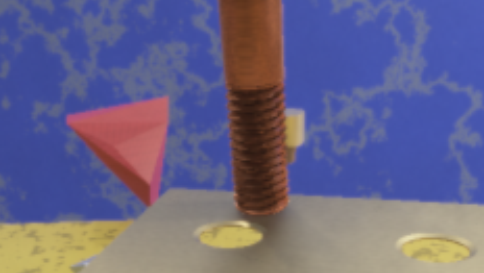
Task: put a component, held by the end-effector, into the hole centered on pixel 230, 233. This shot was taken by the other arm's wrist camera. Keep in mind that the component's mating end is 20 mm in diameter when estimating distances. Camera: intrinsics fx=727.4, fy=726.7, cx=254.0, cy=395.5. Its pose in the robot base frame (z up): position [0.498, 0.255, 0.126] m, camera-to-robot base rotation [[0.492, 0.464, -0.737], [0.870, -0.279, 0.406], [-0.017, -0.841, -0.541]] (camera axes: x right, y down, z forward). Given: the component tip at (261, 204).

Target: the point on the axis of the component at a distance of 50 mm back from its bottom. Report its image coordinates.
(253, 56)
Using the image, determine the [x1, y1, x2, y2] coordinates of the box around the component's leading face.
[236, 193, 286, 215]
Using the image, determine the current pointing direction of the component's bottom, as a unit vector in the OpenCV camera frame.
[0.06, 0.76, 0.64]
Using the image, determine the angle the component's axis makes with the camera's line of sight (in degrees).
65°
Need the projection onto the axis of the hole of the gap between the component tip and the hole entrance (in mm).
1 mm
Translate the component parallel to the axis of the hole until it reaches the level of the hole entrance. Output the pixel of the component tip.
(261, 207)
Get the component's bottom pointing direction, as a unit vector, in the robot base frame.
[-0.09, 0.10, -0.99]
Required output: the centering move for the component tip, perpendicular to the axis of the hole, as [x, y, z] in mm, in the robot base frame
[17.3, -21.9, 0.0]
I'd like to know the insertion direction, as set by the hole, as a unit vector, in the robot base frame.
[0.00, 0.00, -1.00]
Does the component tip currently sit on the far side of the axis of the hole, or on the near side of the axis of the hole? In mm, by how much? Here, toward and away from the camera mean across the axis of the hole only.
far side, 26 mm
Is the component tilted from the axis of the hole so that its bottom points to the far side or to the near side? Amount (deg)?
far side, 7°
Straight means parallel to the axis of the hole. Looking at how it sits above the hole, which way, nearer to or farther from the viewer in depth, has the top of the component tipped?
Toward the viewer
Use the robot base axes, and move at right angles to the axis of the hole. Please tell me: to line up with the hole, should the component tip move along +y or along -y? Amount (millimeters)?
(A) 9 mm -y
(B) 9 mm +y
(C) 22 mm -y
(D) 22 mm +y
C
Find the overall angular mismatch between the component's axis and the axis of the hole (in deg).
8°
